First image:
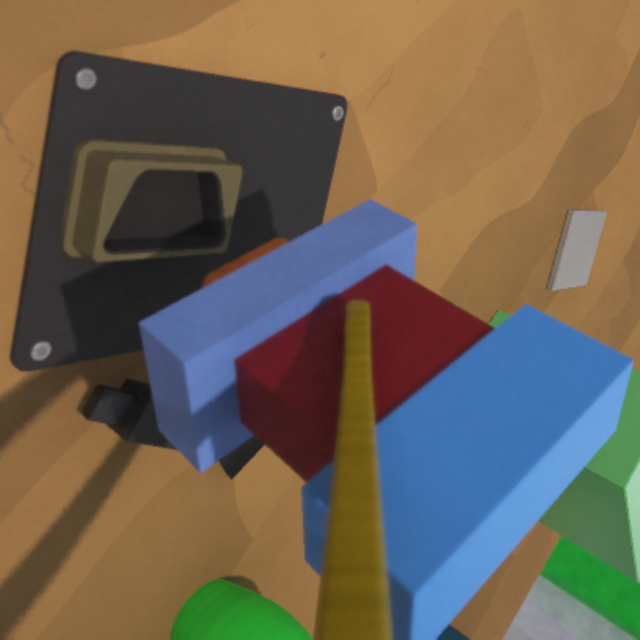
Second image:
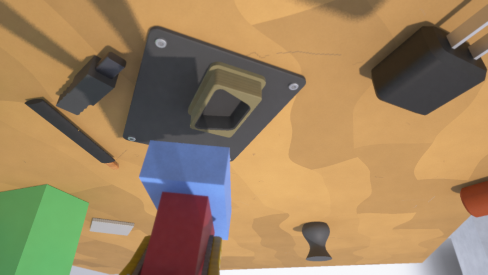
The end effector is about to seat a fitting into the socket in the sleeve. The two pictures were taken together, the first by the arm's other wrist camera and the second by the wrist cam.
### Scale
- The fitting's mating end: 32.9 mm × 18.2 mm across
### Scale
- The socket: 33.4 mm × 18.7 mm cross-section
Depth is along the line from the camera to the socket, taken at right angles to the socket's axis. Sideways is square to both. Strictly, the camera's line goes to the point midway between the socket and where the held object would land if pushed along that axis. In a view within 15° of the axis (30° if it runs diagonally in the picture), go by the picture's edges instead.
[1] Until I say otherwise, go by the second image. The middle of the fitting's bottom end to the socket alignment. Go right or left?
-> Right

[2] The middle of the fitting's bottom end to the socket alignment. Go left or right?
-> Right

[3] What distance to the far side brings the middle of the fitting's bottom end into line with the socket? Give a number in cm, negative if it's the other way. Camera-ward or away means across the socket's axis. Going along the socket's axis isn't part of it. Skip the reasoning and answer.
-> +0.20

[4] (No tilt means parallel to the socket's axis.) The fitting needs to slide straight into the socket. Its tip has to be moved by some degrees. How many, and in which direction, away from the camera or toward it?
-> 2 degrees, toward the camera.

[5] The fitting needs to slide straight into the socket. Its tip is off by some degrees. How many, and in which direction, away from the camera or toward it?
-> 2 degrees, away from the camera.

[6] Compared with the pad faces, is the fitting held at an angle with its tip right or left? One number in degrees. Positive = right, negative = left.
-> +5

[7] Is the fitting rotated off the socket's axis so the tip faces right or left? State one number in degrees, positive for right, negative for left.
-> +5

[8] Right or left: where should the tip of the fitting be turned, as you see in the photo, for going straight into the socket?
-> left

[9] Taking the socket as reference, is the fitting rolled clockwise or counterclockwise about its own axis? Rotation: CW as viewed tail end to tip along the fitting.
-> Counterclockwise

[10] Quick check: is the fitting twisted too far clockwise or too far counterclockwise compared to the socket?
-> counterclockwise
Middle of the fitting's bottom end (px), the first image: (246, 287)
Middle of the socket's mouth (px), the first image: (174, 211)
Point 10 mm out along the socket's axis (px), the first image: (200, 223)
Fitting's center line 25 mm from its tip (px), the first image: (326, 345)
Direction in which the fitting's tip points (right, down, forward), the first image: [-0.71, -0.35, 0.61]
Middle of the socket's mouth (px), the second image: (223, 114)
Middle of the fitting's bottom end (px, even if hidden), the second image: (201, 164)
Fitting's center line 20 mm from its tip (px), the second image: (193, 208)
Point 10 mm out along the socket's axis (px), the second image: (222, 132)
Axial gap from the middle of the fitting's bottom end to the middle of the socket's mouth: 2.81 cm
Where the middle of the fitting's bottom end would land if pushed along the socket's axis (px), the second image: (206, 110)
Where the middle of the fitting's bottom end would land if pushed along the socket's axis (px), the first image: (170, 245)
